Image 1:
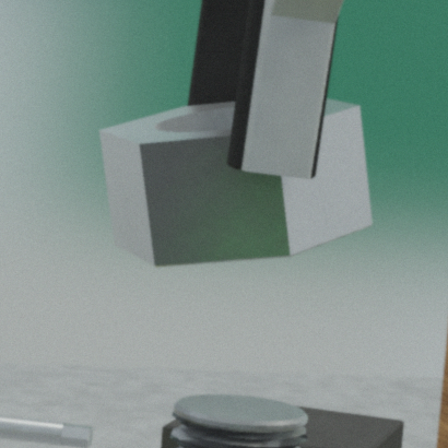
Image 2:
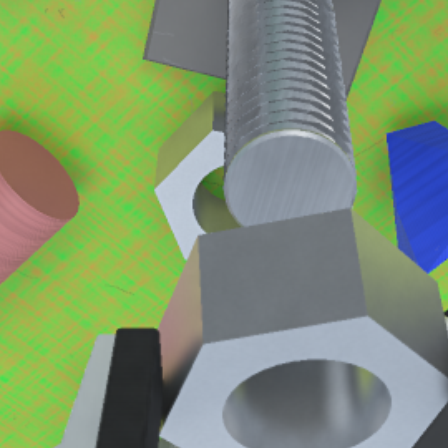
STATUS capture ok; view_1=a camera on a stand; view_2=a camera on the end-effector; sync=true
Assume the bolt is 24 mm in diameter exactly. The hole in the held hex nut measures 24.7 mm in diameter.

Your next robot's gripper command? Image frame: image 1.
Swing the held hex nut's rear end 11 deg right and 5 deg to the far side, pivoting on its leading end. Shift the held hex nut 2.3 mm right. Then slide it straight on.
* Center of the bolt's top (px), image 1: x=240, y=407
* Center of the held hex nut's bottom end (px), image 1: x=241, y=236
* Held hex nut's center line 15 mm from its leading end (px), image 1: x=231, y=149
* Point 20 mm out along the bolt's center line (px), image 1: x=250, y=291
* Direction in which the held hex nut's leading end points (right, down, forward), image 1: [0.13, 0.97, 0.19]
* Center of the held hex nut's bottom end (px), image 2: x=295, y=305
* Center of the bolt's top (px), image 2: x=290, y=191
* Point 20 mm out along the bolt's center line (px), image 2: x=294, y=258
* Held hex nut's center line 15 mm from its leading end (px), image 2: x=303, y=382
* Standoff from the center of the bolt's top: 29.3 mm
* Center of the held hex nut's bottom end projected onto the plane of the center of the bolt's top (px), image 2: x=289, y=202
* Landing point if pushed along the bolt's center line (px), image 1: x=227, y=406
